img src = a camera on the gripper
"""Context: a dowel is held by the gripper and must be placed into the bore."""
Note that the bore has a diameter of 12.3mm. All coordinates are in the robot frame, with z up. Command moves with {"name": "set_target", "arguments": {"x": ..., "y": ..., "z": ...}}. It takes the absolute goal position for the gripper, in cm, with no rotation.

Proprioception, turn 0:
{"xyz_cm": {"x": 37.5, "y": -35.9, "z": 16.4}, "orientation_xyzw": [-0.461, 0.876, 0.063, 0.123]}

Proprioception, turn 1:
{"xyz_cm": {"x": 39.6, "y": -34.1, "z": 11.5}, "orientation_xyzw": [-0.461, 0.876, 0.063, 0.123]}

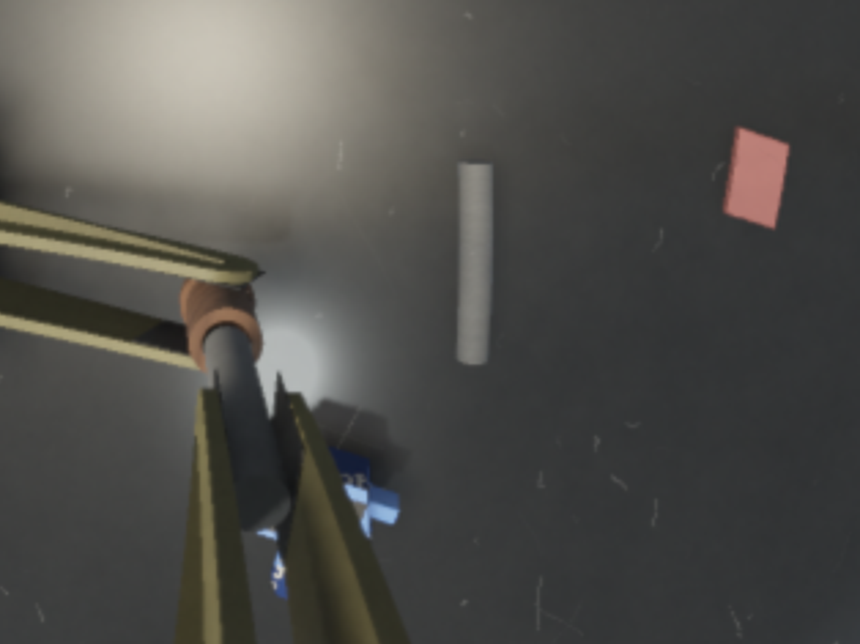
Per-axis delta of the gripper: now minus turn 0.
{"x": 2.1, "y": 1.8, "z": -4.9}

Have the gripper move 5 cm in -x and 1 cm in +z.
{"name": "set_target", "arguments": {"x": 34.6, "y": -34.1, "z": 12.5}}
